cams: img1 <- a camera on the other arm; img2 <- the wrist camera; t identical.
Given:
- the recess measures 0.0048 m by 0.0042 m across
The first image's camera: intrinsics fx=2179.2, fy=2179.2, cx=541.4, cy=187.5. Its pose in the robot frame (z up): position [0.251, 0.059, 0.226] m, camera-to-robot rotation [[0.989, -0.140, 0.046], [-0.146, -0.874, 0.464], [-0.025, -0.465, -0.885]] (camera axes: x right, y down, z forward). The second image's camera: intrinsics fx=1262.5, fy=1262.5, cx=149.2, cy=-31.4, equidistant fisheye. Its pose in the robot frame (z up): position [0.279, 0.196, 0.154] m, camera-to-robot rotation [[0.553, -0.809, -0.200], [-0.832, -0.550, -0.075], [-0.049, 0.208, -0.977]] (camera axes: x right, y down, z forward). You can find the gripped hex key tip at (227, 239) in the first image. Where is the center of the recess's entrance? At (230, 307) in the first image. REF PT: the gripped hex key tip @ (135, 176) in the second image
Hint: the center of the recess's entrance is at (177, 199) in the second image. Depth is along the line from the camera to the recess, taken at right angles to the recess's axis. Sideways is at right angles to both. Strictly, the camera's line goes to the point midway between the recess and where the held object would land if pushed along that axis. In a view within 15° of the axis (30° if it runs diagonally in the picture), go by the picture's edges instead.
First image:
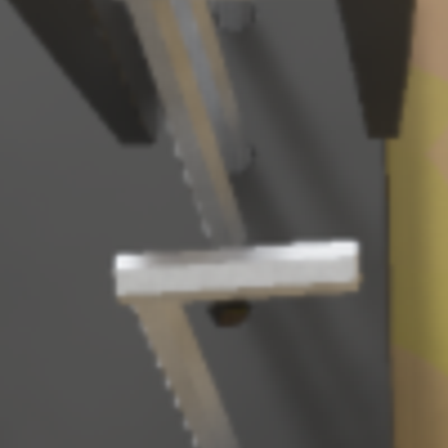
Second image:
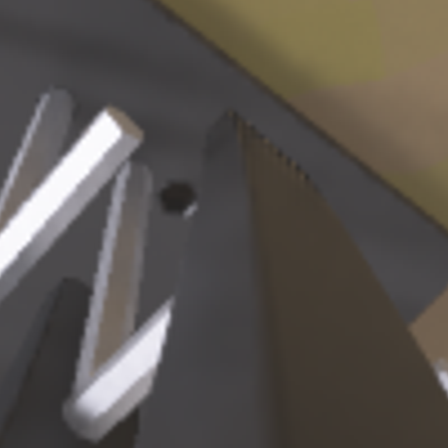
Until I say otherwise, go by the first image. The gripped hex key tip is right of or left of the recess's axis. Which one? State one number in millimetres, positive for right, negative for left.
2.2
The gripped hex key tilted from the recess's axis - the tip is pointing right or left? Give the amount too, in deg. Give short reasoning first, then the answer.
Tip at (227, 239)
30 mm back along its center line: (182, 105)
If it were straight, that would be at (182, 105)
The difference has a component of 0.0 px right
At about 10.14 px/mm, that's 0.0 / 10.14 = 0.0 mm
Its back end leans asin(0.0 / 30) = 0° that way
=> 0°
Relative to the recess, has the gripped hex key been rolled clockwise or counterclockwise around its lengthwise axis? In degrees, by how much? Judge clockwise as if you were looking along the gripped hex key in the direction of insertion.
Hard to tell from this view: somewhere between 21° clockwise and 9° counterclockwise. I'd look again from closer, or from another side.
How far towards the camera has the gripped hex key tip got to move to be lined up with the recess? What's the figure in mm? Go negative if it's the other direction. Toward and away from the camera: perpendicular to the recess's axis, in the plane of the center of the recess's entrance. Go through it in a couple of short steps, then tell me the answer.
The first image: tip at (227, 239), recess at (230, 307)
The second image: tip at (135, 176), recess at (177, 199)
Let g be the gap along the axis, d the offset away from the first image's camera, and s the offset to the right in the first image
s ≈ 2.2 mm
In the first image it looks 7.3 mm out along the axis: 0.44 g + 0.9 d - 0.01 s = 7.3
In the second image it looks -2.4 mm out along the axis: 0.38 g - 0.28 d - 0.88 s = -2.4
Solving: g = 3.5 mm, d = 6.4 mm
=> 6.4
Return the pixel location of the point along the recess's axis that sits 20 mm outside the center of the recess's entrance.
(201, 227)
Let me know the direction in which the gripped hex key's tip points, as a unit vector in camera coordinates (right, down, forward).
[0.02, 0.47, 0.88]
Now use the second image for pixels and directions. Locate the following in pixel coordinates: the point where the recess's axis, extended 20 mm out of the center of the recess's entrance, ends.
(172, 266)
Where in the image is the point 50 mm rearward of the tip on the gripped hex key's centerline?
(100, 384)
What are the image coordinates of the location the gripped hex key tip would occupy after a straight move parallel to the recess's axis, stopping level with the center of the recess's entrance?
(137, 166)
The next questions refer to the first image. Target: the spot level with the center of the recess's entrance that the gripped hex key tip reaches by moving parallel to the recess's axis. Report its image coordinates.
(232, 253)
